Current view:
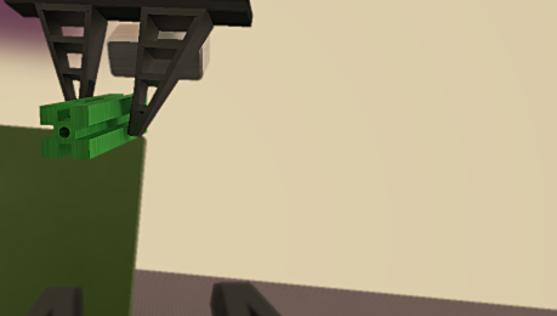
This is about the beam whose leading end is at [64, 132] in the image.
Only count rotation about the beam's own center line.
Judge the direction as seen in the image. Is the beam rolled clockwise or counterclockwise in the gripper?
counterclockwise
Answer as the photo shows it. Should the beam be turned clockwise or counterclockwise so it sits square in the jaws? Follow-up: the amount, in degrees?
5° clockwise
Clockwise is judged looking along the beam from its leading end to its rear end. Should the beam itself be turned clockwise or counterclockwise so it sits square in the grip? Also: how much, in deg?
5° clockwise
